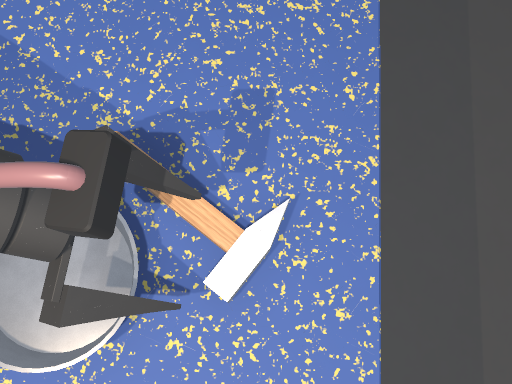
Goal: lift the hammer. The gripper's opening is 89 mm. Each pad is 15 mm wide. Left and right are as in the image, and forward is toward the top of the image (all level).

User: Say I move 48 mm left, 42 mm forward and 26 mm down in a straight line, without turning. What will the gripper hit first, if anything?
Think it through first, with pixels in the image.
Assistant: Path of the gripper's tip: [187, 250] to [139, 207]
Height above the table: 48 mm to 23 mm
After 22 mm, a finger hits the pan at [137, 284].
Answer: The pan
